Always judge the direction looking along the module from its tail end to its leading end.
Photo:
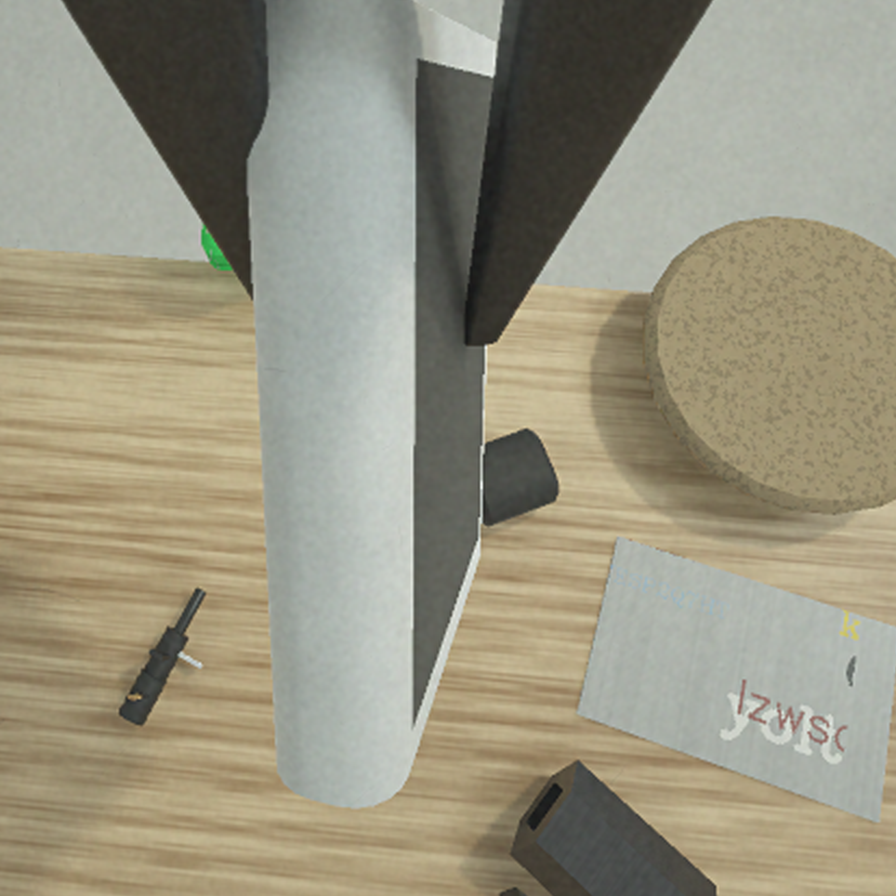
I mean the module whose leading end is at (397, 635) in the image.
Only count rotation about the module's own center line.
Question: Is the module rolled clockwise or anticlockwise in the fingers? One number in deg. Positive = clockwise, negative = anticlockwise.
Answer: 15.6
